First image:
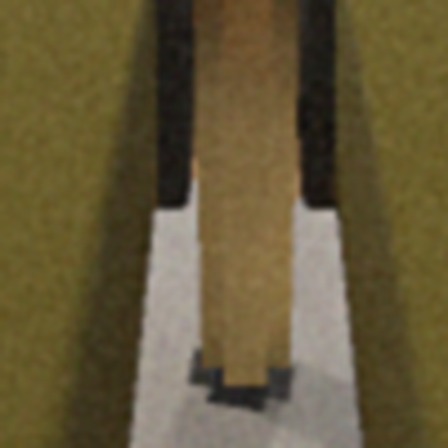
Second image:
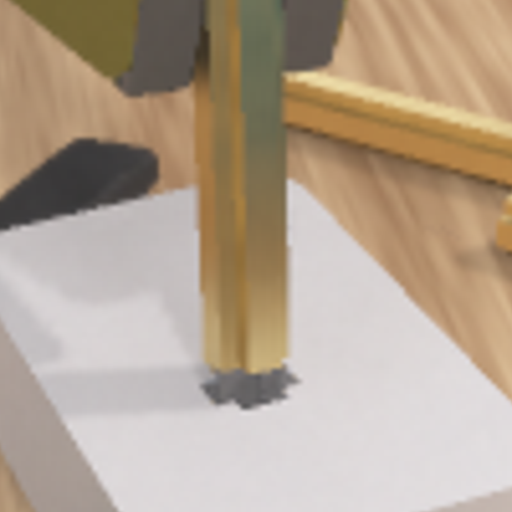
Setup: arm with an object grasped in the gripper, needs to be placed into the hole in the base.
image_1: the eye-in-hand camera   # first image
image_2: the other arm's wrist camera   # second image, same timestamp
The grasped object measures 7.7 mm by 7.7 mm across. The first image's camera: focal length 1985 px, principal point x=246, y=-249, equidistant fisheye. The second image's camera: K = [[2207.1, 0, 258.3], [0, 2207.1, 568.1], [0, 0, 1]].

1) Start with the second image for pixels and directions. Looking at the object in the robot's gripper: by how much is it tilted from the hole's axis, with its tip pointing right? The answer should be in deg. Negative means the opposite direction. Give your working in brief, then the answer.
Tip at x=247, y=359
30 mm back along its center line: x=237, y=49
If it were straight, that would be at x=222, y=69
The difference has a component of 16.5 px right
At about 11.04 px/mm, that's 16.5 / 11.04 = 1.5 mm
Its top leans asin(1.5 / 30) = 3° that way, so its tip points left
=> -3
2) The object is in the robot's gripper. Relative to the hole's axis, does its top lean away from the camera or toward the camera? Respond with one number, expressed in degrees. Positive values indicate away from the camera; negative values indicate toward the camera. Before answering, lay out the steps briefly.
Tip at x=247, y=359
30 mm back along its center line: x=237, y=49
If it were straight, that would be at x=222, y=69
The difference has a component of 24.1 px away from the camera
At about 4.36 px/mm, that's 24.1 / 4.36 = 5.5 mm
Its top leans asin(5.5 / 30) = 11° that way, so its tip points toward the camera
=> 11
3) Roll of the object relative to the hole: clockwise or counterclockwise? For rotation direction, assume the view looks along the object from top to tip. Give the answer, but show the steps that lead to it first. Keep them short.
Across its tip, its midline runs from x=212, y=367 to x=281, y=352
Matched to the hole, that would run from x=209, y=365 to x=283, y=354
So it's rolled about 8° counterclockwise
=> counterclockwise
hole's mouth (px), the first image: x=241, y=374
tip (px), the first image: x=246, y=352
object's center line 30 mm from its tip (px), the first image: x=246, y=91
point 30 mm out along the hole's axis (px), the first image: x=289, y=88
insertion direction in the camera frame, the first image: [-0.13, 0.92, 0.38]
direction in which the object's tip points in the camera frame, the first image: [0.00, 0.86, 0.51]
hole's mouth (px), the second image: x=249, y=382
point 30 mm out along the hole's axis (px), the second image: x=225, y=96
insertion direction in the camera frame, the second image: [0.07, 0.81, 0.58]
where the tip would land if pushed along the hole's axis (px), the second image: x=248, y=382
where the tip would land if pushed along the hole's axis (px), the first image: x=242, y=374
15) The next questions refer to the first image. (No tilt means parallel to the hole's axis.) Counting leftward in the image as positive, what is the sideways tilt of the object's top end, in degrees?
6°
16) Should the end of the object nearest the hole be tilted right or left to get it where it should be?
left
